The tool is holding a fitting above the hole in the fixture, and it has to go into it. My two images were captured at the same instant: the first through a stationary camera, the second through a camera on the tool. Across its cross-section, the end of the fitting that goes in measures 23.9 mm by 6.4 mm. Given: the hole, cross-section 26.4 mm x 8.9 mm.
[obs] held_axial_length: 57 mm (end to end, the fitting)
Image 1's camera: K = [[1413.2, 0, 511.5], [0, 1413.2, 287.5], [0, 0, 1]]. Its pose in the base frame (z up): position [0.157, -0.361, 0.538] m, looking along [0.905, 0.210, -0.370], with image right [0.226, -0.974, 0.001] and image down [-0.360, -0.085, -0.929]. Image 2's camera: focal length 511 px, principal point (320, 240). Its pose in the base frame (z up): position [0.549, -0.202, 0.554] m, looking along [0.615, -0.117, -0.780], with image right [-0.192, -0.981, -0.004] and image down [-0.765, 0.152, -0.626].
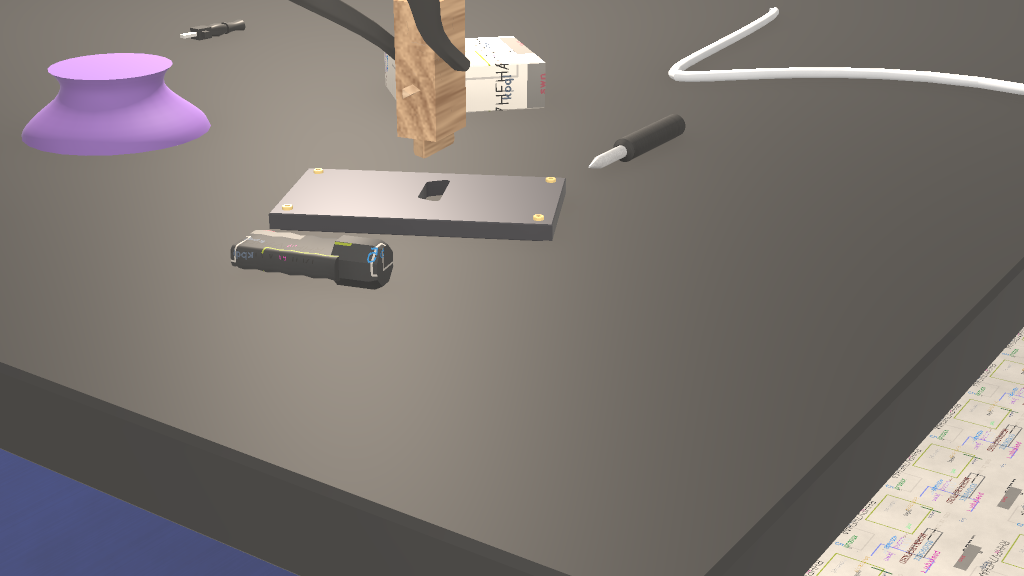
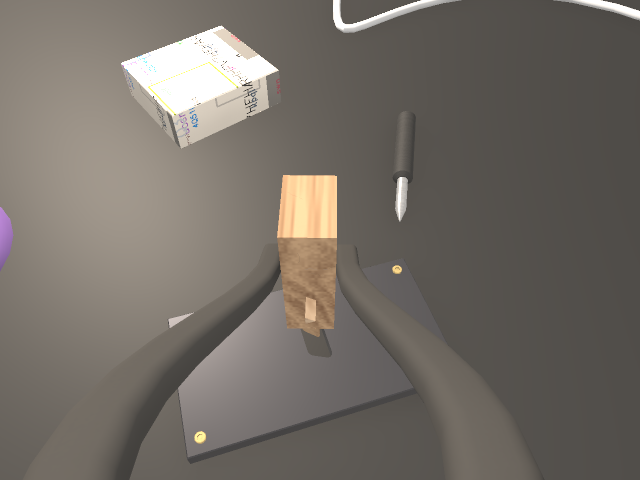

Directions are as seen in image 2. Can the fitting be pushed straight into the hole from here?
No. Twist the fitting 18 degrees anticlockwise, as seen from its tail end. Then push it straight in.
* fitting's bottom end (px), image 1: (432, 149)
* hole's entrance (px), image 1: (433, 190)
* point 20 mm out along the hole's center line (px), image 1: (432, 138)
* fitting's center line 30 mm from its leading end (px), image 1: (431, 70)
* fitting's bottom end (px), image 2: (311, 309)
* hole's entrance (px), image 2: (312, 329)
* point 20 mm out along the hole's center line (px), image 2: (311, 302)
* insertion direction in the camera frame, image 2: [0.00, 0.63, 0.78]
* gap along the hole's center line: 15.9 mm
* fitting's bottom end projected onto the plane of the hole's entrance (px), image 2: (312, 330)
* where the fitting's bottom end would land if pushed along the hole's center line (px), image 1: (433, 190)
